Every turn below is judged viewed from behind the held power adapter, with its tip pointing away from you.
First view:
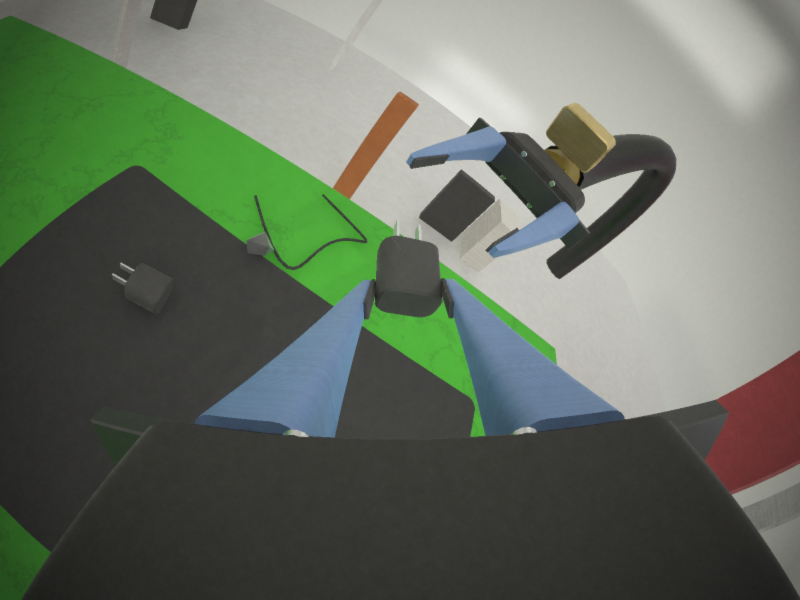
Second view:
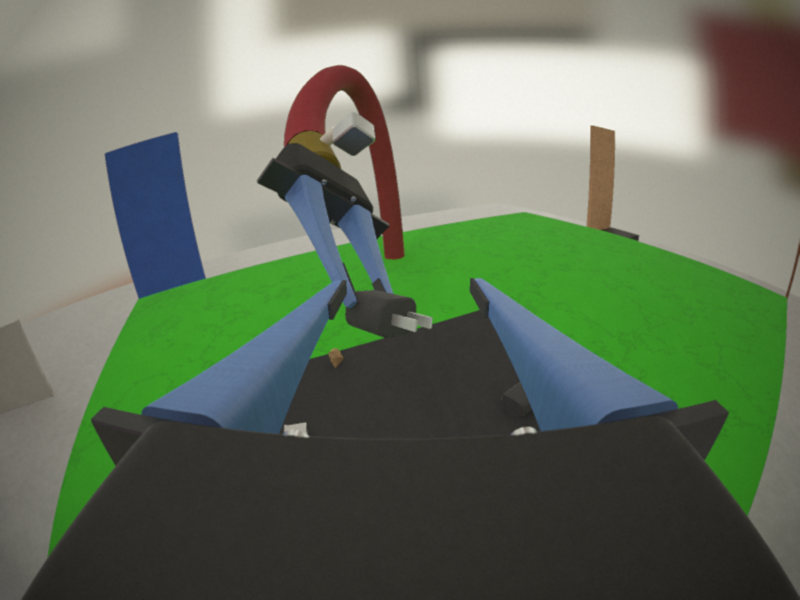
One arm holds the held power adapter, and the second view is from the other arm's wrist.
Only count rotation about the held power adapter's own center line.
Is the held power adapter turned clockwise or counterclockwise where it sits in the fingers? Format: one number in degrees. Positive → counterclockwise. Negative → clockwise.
-19.1

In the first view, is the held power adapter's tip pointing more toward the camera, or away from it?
Away
